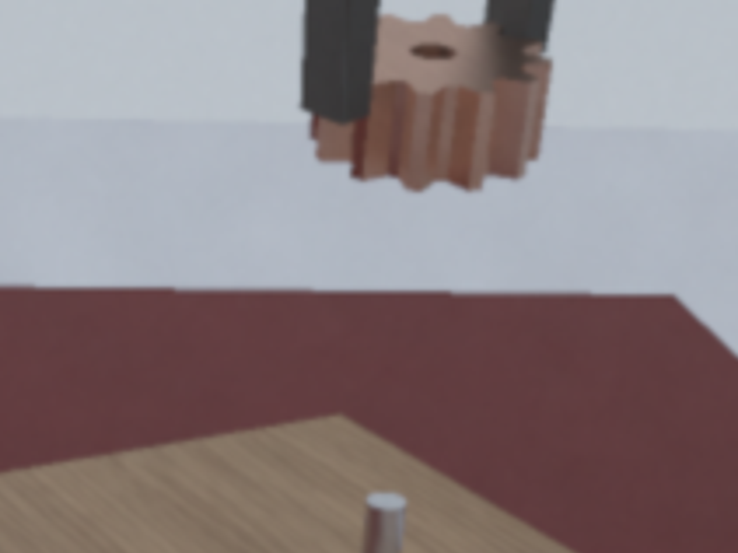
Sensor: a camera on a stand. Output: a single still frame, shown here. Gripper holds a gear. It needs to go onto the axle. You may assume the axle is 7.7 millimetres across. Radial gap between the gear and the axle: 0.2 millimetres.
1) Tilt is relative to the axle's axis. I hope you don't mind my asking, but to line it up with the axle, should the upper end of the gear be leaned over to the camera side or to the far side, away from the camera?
Far side
